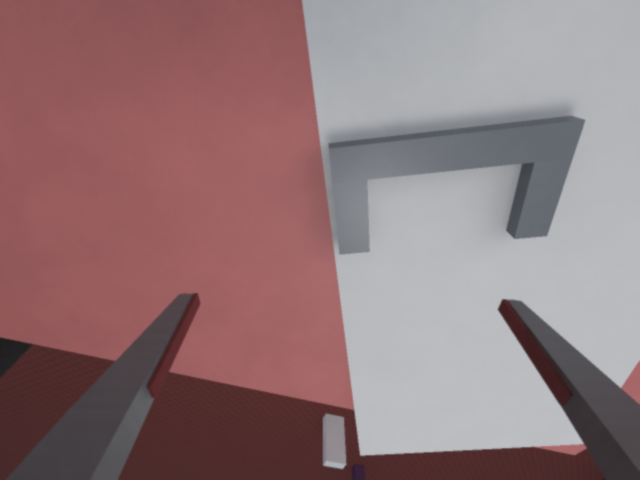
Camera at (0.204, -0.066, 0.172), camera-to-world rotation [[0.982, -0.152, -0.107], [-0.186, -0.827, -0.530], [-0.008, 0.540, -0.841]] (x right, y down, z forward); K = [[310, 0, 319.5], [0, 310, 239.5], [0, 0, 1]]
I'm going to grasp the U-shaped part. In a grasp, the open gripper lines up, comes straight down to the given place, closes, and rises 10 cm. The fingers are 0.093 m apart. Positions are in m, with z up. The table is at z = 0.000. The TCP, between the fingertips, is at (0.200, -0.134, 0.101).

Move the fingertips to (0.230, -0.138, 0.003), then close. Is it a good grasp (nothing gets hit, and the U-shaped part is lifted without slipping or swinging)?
Yes.
